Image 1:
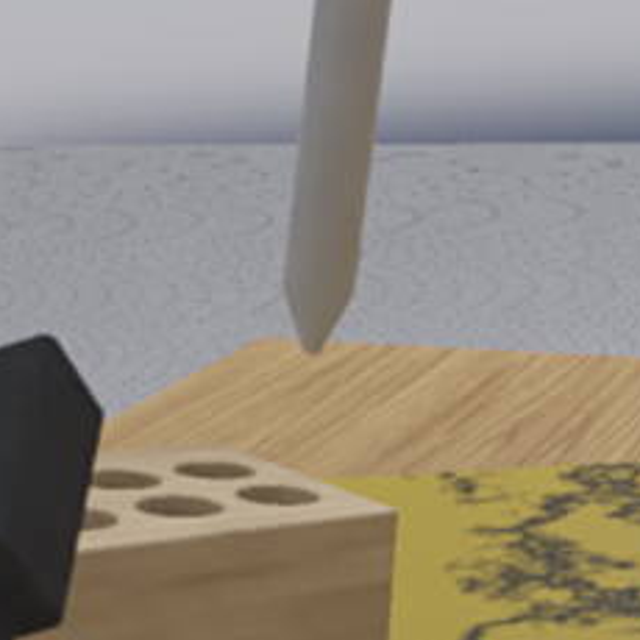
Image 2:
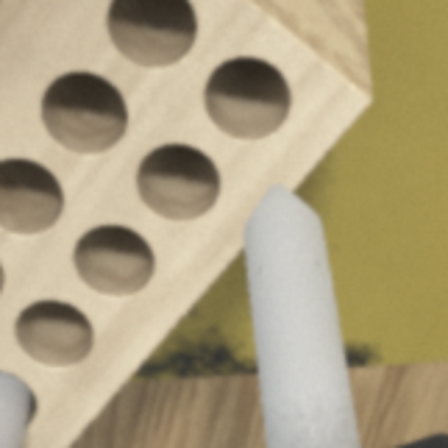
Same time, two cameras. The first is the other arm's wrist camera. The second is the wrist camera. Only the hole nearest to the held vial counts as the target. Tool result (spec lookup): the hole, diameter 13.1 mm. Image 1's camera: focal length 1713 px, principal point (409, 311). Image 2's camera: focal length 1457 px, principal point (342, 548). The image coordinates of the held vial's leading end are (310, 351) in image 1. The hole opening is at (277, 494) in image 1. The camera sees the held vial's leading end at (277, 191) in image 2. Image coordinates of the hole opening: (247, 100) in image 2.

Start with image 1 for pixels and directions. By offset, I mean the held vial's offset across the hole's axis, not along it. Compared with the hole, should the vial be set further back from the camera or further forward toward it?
Further back
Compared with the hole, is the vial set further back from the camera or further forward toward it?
Further forward
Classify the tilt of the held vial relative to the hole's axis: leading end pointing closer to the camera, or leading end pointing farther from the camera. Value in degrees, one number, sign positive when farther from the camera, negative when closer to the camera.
10.9
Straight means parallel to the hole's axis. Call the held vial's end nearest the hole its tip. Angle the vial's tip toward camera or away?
toward
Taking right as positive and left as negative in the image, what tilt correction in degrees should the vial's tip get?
2.8°
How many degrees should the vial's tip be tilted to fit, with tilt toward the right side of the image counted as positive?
2.8°
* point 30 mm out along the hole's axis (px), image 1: (289, 299)
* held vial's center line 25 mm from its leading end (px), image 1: (330, 188)
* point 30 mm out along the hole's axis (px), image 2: (241, 186)
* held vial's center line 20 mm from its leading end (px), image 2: (290, 281)
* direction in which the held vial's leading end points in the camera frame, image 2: [-0.11, -0.75, 0.65]
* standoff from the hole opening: 23.2 mm
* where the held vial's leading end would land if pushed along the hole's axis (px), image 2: (279, 125)
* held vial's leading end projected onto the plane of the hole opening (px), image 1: (300, 503)
